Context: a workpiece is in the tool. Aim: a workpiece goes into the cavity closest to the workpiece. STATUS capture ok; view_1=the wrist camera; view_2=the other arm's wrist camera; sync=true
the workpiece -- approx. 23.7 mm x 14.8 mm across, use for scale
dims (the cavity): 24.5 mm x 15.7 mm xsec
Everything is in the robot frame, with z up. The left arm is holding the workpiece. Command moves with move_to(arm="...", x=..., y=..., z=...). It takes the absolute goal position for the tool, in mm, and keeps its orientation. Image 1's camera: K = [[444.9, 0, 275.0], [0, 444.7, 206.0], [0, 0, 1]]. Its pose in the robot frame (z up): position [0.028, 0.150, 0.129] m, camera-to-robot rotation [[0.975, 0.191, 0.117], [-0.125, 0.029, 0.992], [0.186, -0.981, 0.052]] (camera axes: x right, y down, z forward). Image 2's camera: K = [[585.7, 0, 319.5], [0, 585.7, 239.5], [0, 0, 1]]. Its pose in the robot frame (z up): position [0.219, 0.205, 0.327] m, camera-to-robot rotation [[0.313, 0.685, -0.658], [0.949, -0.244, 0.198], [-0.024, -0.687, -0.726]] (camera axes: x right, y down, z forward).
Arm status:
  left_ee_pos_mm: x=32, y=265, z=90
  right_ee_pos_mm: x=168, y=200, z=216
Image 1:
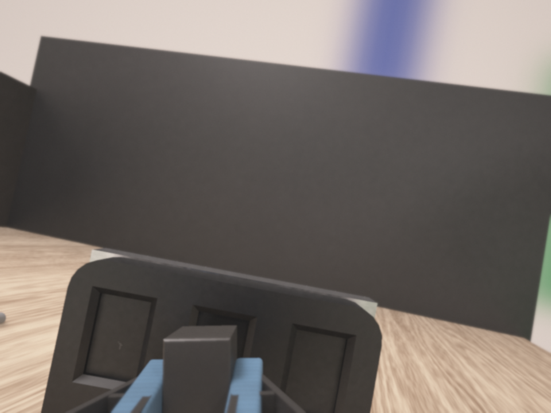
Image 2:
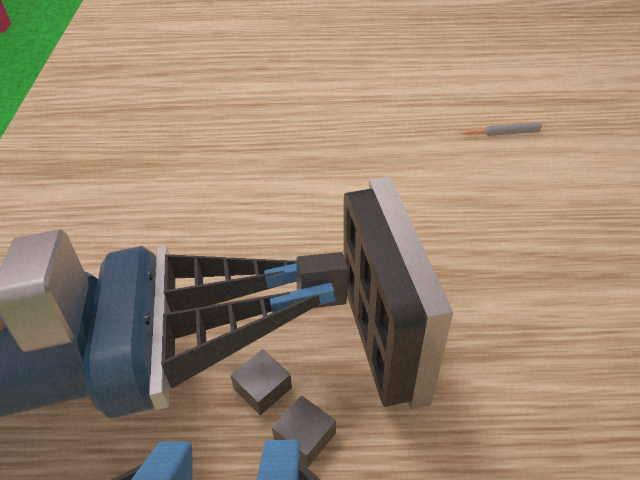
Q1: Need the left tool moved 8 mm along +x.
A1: move_to(arm="left", x=40, y=265, z=90)
